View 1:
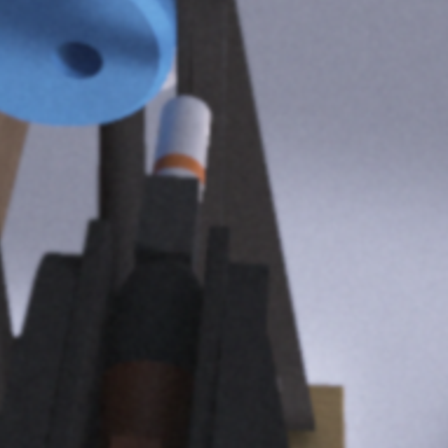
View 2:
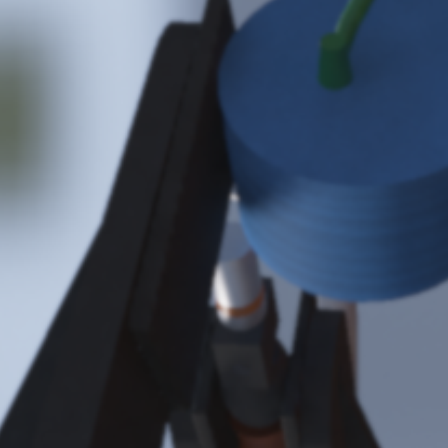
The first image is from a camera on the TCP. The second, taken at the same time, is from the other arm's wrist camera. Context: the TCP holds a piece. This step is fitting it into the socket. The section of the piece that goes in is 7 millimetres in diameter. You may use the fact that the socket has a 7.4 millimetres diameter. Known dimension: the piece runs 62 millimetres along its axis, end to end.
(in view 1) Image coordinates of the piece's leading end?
(185, 113)
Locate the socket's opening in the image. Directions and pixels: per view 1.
(77, 60)
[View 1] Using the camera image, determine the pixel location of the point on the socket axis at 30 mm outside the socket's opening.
(45, 217)
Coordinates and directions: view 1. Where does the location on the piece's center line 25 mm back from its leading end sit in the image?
(167, 252)
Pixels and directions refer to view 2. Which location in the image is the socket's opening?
(344, 203)
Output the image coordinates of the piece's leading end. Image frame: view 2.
(229, 241)
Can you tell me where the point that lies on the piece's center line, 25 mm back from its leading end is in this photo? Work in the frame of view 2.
(248, 337)
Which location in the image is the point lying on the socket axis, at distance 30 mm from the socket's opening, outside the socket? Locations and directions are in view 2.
(352, 326)
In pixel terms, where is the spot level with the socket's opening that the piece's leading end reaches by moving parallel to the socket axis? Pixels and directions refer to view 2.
(220, 196)
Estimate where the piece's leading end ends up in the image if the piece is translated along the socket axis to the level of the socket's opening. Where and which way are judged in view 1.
(190, 64)
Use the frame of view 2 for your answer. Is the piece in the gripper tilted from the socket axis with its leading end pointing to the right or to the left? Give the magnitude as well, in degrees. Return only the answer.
1° left
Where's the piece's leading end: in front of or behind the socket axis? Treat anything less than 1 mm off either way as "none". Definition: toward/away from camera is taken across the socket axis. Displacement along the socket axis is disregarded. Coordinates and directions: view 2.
behind
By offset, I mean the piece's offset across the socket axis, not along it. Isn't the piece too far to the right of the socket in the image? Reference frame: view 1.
Yes
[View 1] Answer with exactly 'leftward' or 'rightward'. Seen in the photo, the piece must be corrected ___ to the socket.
leftward
